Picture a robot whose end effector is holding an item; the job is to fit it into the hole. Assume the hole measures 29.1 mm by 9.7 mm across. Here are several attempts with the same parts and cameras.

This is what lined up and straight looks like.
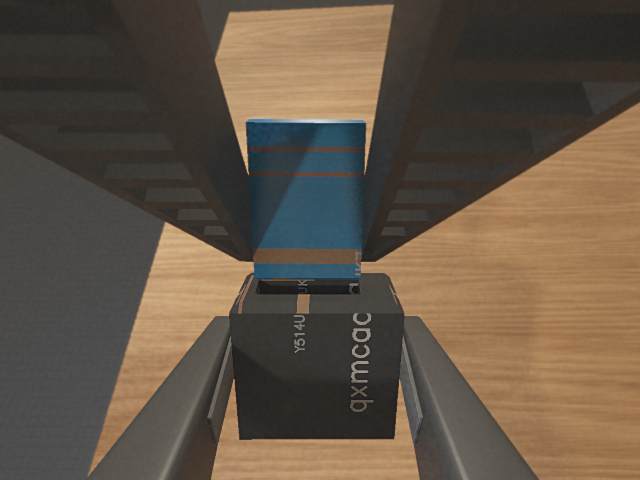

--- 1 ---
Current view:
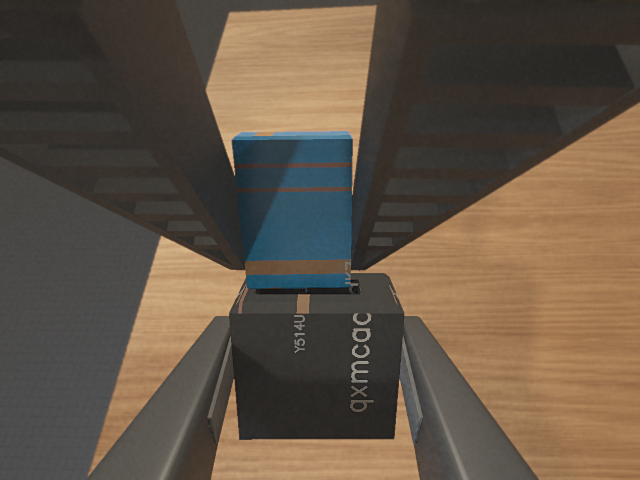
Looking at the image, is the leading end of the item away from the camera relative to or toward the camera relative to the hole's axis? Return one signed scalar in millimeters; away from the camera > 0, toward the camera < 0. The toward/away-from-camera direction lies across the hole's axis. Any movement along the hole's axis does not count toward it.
+1.9
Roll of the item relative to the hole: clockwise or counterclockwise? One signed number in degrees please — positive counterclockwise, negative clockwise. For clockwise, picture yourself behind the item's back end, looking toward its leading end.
0
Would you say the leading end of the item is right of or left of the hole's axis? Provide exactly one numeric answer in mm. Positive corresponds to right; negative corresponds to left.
-2.3
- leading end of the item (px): (299, 281)
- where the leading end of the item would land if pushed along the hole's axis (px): (299, 283)

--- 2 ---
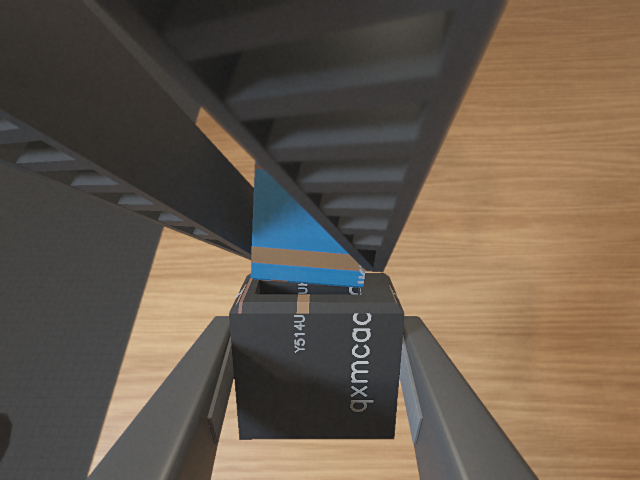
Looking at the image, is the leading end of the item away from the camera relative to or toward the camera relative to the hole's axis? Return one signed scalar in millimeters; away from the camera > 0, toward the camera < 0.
-5.7
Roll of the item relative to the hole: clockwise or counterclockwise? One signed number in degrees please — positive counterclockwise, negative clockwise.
0
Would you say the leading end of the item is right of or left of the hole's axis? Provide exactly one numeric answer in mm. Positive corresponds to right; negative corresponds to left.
-0.2
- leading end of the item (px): (307, 277)
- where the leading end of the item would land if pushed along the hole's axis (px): (307, 295)

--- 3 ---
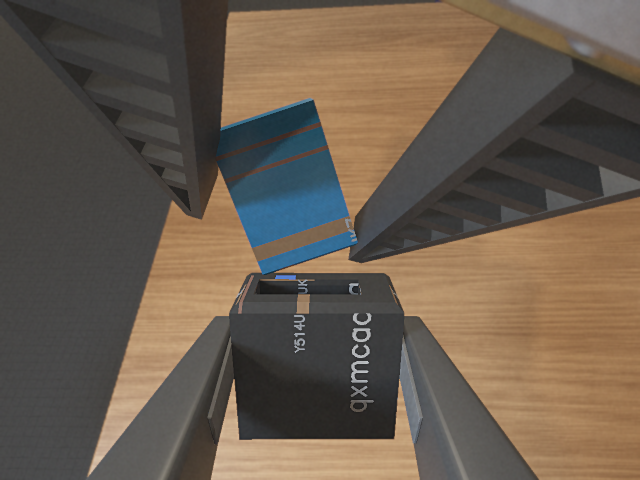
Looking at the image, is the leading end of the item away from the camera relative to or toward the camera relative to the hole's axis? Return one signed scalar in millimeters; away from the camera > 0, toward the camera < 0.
+6.5
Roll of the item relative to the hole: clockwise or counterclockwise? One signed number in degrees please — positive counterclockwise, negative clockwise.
+5
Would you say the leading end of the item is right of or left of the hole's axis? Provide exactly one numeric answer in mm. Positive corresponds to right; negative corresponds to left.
+0.6
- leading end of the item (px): (310, 255)
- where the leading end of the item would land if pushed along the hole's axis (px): (310, 276)

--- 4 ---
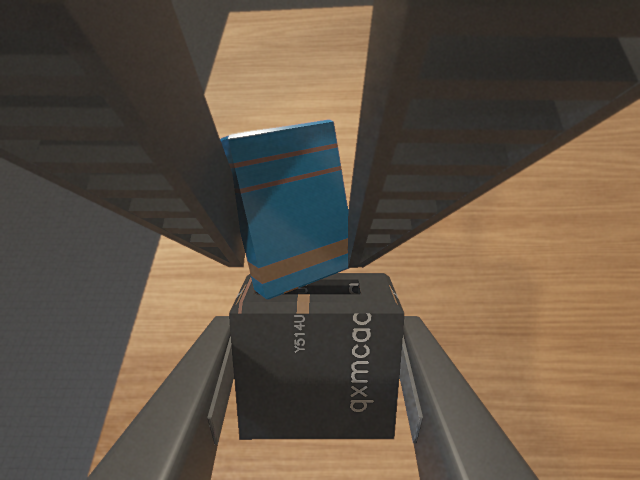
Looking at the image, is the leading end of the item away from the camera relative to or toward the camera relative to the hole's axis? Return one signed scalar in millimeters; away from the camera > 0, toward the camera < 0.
-0.1
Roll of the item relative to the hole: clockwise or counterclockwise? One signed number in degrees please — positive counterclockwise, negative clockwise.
+30
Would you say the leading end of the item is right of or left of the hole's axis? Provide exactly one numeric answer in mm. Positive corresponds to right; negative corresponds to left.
-0.2
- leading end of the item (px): (307, 278)
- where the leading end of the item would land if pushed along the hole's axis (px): (307, 286)

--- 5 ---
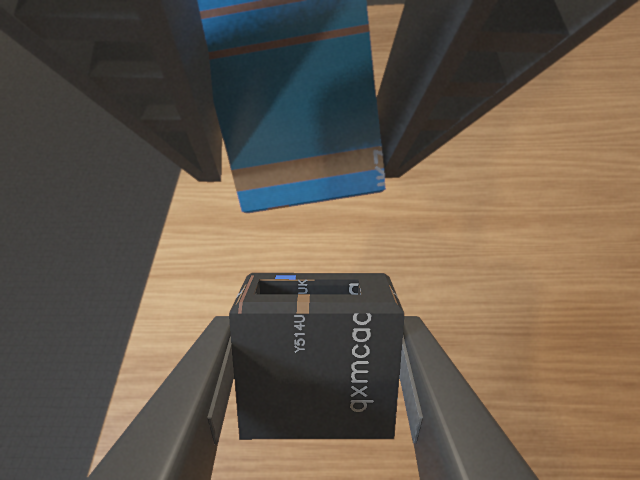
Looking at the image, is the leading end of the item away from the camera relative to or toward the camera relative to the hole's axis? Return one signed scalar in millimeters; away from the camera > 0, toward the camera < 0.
-20.3
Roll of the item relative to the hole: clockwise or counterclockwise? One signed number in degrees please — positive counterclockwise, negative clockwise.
0
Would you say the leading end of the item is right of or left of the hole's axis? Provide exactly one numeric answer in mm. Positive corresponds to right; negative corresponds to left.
+1.5
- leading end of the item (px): (314, 197)
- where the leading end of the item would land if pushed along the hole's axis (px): (314, 325)

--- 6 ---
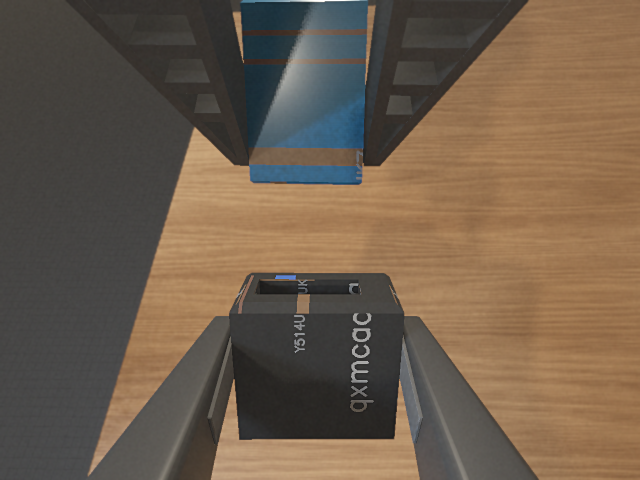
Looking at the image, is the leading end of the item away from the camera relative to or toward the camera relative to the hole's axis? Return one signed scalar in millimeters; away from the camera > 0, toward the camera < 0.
+2.1
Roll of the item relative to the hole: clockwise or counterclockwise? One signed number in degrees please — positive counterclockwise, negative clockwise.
-5
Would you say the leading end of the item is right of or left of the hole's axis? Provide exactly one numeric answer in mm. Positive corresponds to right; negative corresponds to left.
+0.1
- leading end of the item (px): (307, 181)
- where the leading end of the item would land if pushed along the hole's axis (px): (308, 283)

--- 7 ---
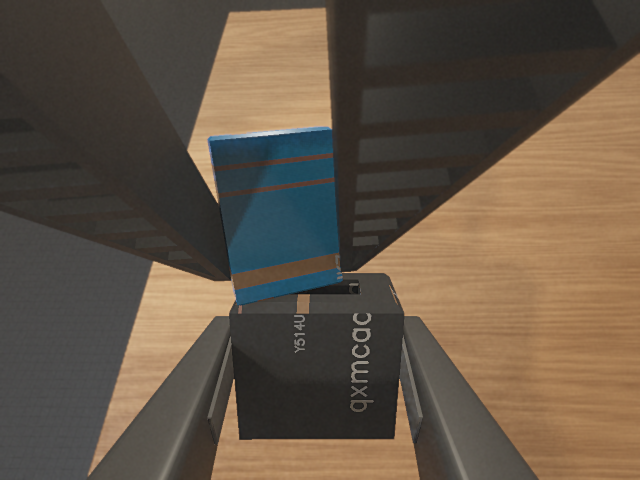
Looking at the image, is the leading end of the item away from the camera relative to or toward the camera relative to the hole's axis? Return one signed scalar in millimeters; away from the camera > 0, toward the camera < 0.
-3.5
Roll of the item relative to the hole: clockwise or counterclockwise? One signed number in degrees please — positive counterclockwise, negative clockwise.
+20
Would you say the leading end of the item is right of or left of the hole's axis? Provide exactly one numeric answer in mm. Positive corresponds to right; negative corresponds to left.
-5.5
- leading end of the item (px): (288, 288)
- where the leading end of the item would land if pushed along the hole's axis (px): (288, 292)
